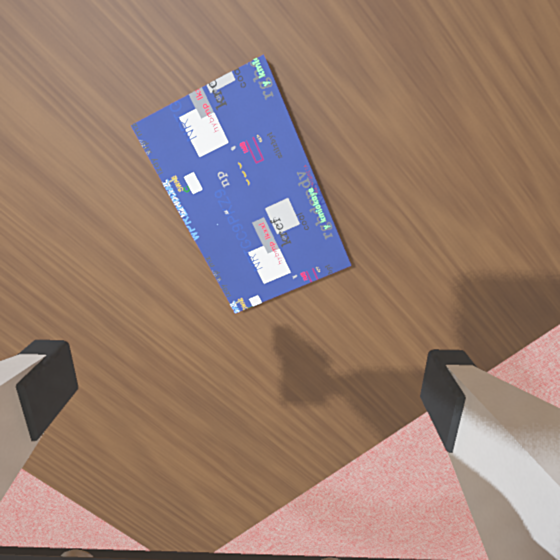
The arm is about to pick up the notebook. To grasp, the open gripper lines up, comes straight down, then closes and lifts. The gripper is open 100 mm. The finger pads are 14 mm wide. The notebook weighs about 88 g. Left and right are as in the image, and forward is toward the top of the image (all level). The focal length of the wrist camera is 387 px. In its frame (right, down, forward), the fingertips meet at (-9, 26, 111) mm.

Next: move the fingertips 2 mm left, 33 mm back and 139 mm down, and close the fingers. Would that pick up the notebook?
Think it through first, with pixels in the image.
Open fingertips: (190, 284) and (343, 288)
Their height above the table: 5 mm
Way in: clear.
The fingers overlap it by 6 mm from their tips.
They meet a corner or a slope.
That's too steep for friction to hold.
Answer: No

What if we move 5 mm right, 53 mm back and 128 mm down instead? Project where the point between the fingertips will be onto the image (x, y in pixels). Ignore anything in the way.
(277, 322)

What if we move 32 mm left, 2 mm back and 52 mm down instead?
(182, 299)

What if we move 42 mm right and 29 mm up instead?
(430, 450)

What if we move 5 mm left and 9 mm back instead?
(232, 393)
